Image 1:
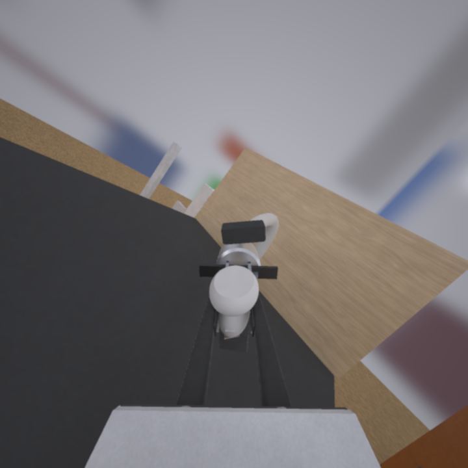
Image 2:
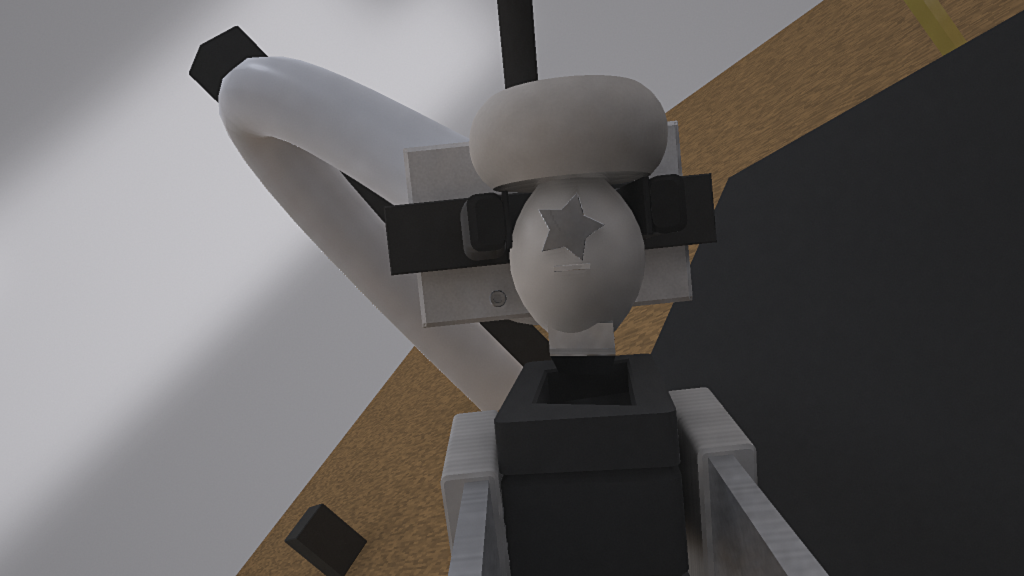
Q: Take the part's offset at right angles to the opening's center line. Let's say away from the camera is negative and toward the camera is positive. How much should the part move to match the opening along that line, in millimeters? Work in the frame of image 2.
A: +15.6 mm
